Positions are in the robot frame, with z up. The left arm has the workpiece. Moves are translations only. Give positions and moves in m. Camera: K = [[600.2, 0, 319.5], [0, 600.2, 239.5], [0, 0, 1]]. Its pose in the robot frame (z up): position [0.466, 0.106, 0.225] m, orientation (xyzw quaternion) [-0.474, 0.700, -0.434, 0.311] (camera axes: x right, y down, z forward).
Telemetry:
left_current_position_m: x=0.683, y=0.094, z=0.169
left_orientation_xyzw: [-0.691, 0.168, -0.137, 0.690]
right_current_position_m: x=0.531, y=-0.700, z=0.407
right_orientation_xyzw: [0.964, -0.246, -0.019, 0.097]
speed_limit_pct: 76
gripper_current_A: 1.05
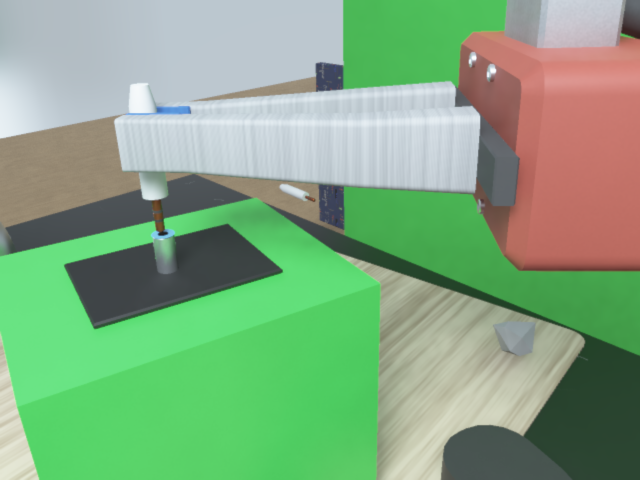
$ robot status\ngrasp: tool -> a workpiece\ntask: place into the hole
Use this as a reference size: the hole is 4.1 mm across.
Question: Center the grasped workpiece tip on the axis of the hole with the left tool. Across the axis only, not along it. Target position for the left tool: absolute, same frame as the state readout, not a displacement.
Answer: x=0.684, y=0.093, z=0.169
